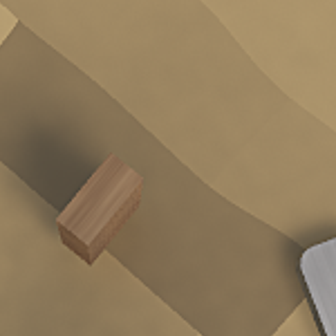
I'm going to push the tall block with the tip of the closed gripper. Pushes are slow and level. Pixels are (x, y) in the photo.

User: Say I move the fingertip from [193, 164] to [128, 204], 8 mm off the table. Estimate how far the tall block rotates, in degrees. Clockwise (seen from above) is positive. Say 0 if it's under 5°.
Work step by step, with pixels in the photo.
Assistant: In the photo, it goes mostly left.
The center of mass is at [100, 212]. Projected to the push's height, it's at [100, 222].
The push's line passes through the center of mass.
Pushing left, through the center of mass, slides it with almost no turn.
Answer: 0
